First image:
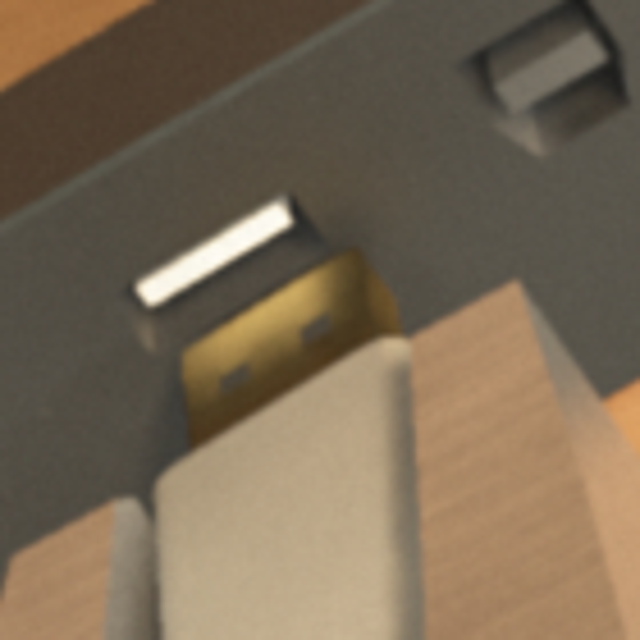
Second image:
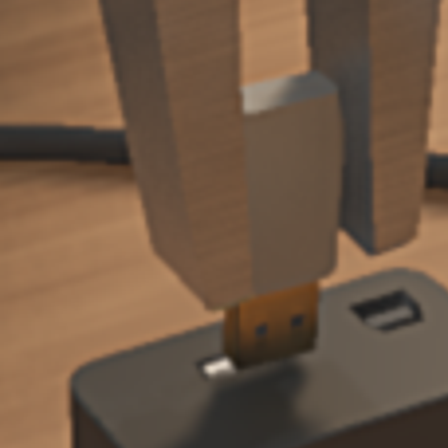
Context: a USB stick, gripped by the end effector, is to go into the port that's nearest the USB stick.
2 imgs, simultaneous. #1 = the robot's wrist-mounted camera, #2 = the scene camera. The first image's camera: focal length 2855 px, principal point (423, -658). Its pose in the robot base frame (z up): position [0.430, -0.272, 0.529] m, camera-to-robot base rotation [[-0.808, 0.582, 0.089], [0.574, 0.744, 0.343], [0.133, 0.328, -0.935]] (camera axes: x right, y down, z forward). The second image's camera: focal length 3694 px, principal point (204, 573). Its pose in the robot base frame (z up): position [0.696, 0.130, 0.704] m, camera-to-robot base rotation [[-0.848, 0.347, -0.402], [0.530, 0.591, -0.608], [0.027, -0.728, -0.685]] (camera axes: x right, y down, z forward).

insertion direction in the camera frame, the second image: [0.02, 0.78, 0.62]
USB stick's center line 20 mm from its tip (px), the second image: (275, 223)
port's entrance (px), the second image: (241, 358)

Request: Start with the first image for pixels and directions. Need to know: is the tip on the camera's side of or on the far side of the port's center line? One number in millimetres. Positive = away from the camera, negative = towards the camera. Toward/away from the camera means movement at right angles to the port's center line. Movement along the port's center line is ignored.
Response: 2.2

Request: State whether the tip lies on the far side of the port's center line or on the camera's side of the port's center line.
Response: far side
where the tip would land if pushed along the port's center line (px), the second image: (269, 368)
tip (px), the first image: (288, 325)
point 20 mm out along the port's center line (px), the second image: (240, 231)
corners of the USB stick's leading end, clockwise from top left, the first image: (179, 352), (356, 242), (396, 299), (221, 408)
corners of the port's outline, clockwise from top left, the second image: (192, 362), (274, 336), (291, 354), (209, 380)
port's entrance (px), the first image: (221, 274)

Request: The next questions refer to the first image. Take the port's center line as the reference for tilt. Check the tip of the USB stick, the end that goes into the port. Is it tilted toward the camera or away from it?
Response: Away from it
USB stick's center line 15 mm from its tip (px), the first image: (311, 484)
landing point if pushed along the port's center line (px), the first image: (286, 302)
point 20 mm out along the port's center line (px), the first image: (227, 494)

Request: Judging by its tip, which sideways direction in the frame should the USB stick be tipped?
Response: Right

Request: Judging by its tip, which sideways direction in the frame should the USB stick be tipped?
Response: Right
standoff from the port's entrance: 2.3 mm

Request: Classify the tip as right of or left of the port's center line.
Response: right
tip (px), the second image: (269, 353)
